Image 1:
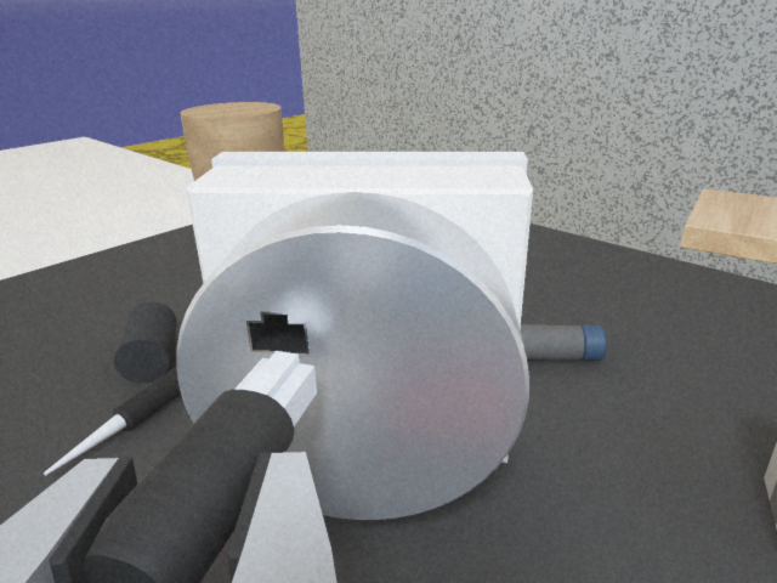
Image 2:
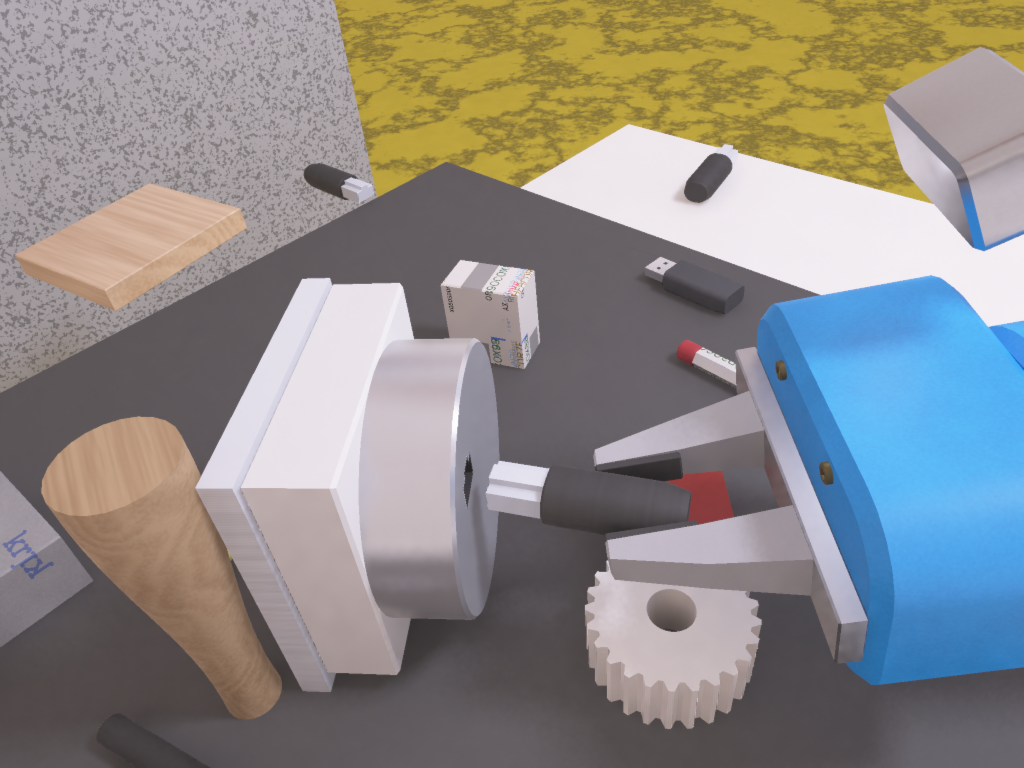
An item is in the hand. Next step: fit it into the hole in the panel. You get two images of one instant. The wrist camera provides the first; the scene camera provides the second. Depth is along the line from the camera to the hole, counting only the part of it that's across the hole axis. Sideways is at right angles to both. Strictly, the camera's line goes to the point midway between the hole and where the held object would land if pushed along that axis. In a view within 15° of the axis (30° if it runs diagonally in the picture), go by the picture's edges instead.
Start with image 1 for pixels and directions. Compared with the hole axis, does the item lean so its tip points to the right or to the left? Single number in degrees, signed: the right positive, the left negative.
11
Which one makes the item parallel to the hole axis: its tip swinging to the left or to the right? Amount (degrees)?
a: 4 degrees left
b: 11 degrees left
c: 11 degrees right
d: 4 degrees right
b
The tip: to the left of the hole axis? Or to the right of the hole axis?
right
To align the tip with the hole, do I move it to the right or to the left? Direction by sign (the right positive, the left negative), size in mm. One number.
-6
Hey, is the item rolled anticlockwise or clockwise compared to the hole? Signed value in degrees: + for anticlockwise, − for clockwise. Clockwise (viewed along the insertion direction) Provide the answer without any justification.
0
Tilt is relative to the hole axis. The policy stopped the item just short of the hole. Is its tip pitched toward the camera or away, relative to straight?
Its tip is pitched toward the camera.
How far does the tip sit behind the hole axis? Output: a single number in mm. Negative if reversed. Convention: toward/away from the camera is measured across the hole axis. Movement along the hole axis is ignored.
4
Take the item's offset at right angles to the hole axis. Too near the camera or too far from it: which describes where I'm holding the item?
Too far from it.
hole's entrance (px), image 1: (277, 337)
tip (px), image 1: (290, 374)
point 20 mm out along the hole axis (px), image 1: (250, 394)
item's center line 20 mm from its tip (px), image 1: (241, 436)
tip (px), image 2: (493, 484)
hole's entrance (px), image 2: (468, 480)
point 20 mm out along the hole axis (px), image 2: (545, 480)
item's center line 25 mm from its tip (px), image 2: (585, 500)
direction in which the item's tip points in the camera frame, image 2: [-0.95, -0.13, 0.27]
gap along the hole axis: 6 mm
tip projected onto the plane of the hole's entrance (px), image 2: (472, 484)
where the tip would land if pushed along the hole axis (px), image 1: (296, 359)
